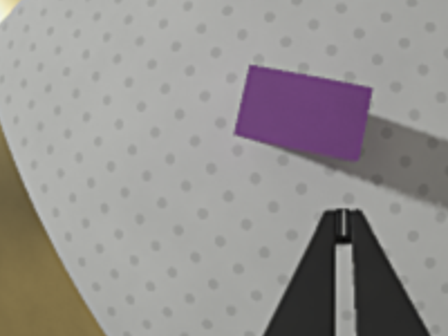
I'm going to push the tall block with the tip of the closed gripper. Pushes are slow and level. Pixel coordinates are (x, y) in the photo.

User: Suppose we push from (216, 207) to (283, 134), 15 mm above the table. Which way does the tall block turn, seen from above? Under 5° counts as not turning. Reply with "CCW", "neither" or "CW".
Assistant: CW
